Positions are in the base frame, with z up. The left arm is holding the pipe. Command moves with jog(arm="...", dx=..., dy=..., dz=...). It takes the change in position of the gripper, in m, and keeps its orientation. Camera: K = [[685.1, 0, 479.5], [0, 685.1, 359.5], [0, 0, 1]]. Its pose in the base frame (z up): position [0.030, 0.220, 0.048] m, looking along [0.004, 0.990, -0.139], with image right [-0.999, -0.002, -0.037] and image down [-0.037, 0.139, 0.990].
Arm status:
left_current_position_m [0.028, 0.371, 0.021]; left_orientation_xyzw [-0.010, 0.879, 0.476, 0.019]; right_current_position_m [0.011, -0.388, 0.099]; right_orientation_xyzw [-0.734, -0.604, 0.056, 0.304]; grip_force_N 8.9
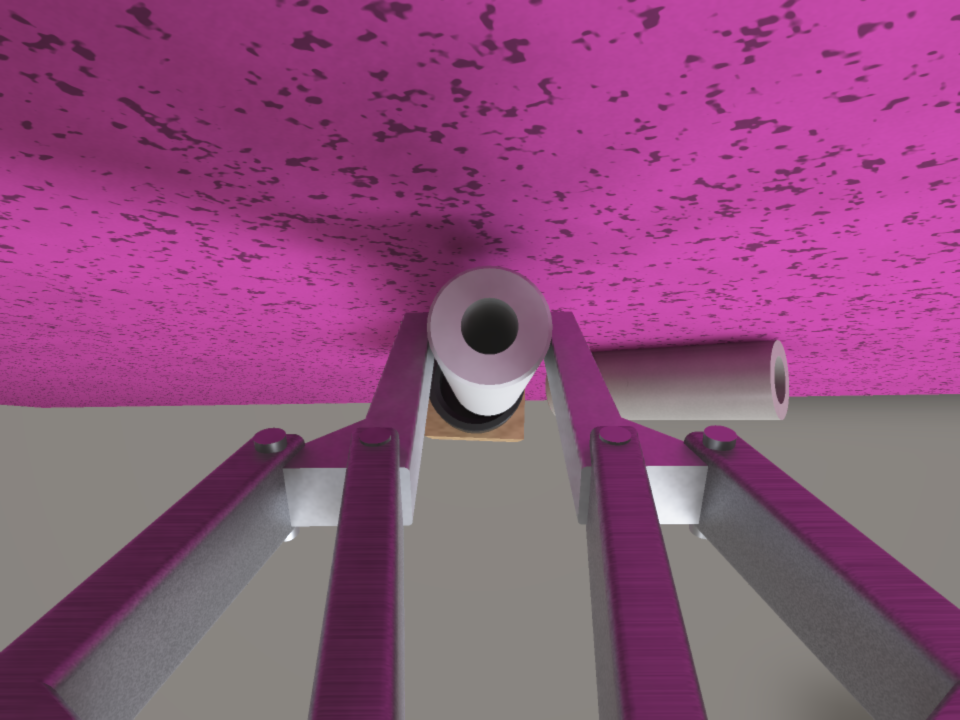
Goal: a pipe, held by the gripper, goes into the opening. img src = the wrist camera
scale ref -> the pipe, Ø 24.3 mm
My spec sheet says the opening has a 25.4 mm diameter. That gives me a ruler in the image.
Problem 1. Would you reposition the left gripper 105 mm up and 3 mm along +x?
jog(arm="left", dx=0.003, dy=0.000, dz=0.105)
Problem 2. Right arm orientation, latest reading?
[-0.734, -0.604, 0.056, 0.304]
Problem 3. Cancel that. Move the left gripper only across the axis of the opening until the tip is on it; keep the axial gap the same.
jog(arm="left", dx=0.004, dy=0.000, dz=0.000)
